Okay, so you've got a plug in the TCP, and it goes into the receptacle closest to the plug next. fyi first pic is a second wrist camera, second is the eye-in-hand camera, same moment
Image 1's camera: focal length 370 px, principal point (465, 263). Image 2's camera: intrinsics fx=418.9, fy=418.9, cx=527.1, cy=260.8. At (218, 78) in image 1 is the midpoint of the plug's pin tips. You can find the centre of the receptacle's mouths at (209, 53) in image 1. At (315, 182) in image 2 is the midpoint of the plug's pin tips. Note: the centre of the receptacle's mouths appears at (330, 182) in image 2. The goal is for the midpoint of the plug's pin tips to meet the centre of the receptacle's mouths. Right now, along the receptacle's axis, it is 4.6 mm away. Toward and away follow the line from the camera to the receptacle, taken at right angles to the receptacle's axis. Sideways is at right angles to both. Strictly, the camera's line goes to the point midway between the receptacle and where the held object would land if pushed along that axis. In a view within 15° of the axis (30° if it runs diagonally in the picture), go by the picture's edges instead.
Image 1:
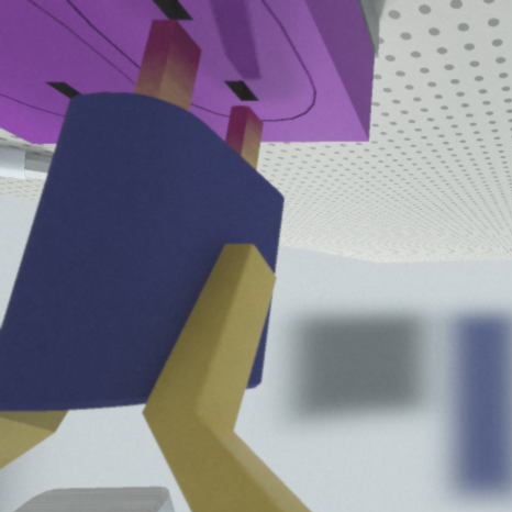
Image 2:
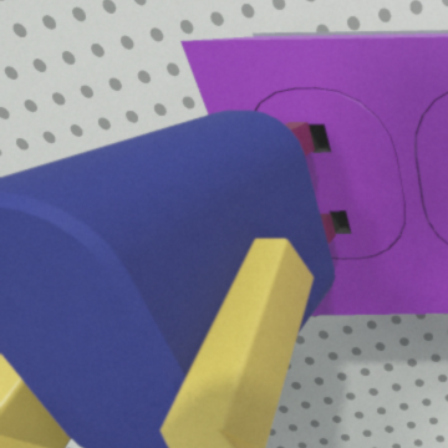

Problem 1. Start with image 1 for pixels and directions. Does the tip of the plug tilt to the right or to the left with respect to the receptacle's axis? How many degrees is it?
0°
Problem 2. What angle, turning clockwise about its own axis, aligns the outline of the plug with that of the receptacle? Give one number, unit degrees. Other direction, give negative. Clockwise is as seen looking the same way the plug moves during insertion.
-1
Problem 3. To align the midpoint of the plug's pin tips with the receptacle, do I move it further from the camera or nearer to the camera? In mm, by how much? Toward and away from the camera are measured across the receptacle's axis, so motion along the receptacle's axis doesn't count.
0.5 mm nearer
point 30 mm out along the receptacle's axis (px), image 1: (182, 188)
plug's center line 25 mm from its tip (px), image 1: (197, 190)
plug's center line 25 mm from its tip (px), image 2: (258, 226)
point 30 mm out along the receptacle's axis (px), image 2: (267, 235)
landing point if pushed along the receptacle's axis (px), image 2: (323, 176)
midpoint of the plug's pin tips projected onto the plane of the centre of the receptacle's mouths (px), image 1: (222, 60)
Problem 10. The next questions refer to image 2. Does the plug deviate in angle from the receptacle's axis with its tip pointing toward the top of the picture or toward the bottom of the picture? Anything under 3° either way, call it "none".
none
